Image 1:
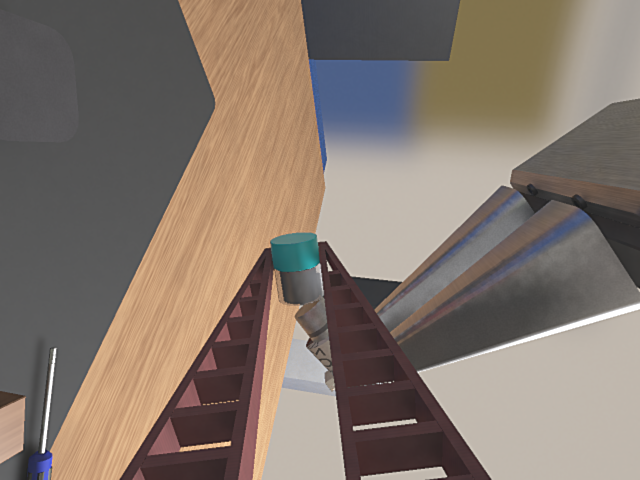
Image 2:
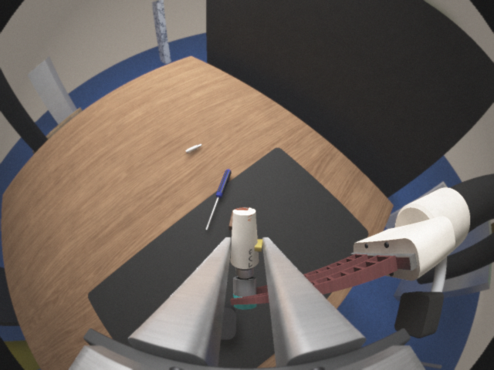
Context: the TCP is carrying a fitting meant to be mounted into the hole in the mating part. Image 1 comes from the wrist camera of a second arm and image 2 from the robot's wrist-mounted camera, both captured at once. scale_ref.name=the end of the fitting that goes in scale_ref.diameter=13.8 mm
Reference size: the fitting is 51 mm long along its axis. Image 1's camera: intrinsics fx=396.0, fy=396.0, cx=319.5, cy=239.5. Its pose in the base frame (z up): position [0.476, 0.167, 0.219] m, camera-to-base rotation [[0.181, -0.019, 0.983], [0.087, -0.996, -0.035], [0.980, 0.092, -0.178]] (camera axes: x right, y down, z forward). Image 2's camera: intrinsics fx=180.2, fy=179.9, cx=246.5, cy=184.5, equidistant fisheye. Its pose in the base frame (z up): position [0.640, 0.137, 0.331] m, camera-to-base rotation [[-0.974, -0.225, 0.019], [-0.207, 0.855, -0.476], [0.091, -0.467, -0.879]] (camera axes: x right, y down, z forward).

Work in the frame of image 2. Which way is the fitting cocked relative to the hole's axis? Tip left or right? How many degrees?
0°
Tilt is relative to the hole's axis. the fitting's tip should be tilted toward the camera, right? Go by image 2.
yes
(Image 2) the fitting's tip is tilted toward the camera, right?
no
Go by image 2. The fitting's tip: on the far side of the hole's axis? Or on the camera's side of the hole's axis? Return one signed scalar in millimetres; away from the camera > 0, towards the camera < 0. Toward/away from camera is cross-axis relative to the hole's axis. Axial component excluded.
-2.1
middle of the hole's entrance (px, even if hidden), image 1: (301, 297)
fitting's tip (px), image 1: (307, 306)
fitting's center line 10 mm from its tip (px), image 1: (323, 325)
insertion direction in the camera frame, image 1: [-0.11, -0.96, -0.24]
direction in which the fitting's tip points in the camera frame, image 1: [-0.60, -0.79, -0.13]
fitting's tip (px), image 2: (244, 273)
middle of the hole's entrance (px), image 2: (244, 277)
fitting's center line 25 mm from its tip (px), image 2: (244, 246)
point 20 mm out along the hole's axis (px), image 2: (244, 253)
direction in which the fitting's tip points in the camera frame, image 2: [0.00, 0.98, 0.20]
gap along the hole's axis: 4.1 mm
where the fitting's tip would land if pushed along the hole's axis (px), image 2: (244, 278)
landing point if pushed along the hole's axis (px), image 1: (306, 296)
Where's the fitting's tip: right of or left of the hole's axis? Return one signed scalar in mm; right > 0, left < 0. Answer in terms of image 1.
2.1
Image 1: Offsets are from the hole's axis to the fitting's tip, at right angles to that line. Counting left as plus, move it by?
2.1 mm
